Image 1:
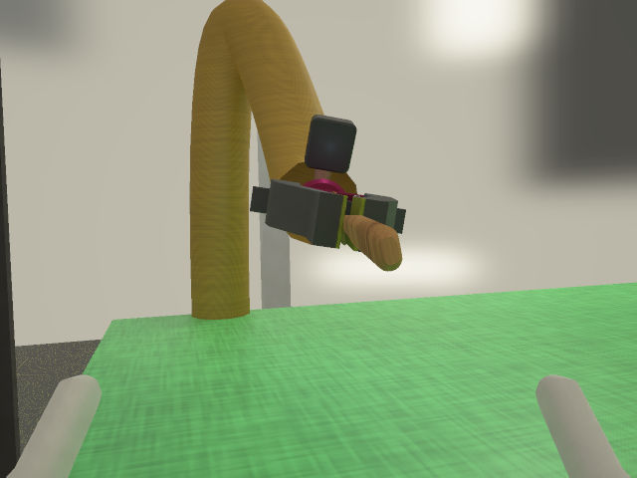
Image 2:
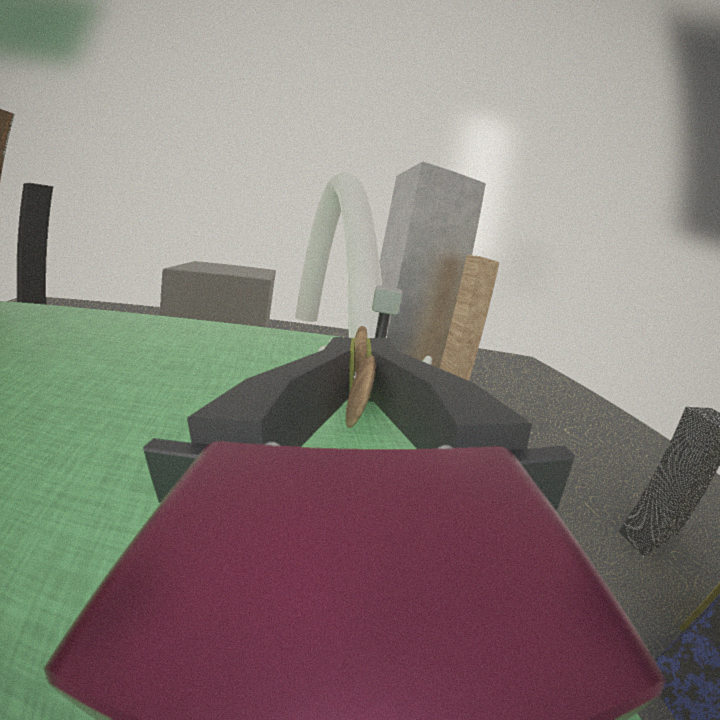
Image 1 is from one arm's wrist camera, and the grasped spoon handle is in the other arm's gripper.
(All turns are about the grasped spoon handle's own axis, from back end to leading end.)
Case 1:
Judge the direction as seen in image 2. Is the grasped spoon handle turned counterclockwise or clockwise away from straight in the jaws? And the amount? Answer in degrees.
Clockwise, 21 deg

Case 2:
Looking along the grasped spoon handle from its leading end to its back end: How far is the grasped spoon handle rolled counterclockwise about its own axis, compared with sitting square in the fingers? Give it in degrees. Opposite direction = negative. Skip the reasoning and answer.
21

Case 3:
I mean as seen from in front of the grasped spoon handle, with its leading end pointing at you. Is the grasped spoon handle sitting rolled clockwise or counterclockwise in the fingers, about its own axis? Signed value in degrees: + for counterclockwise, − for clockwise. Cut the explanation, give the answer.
21

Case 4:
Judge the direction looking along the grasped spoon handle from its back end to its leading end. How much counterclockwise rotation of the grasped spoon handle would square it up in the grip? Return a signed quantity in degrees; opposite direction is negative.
21
